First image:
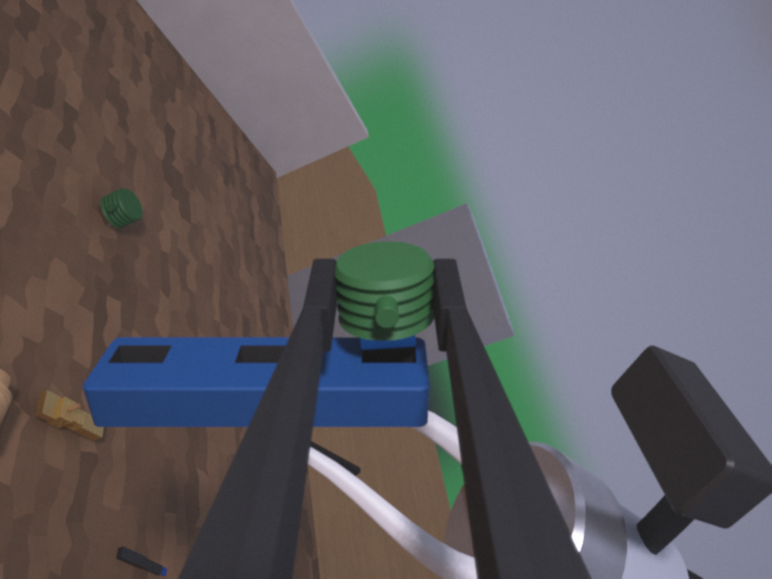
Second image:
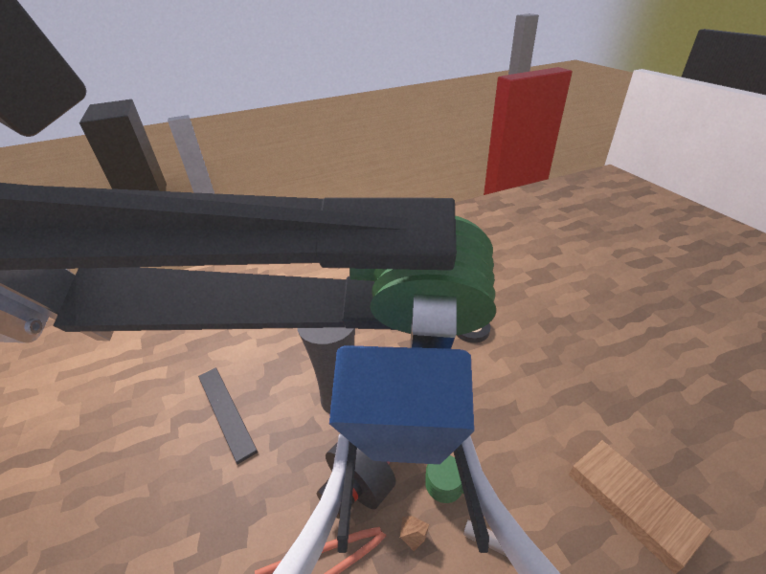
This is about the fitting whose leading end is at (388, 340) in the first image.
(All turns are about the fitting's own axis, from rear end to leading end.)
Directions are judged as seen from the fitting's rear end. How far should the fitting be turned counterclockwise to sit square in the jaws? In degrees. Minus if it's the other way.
-2

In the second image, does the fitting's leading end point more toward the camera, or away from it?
toward

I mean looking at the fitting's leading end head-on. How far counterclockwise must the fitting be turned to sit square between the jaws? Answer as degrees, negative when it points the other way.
2
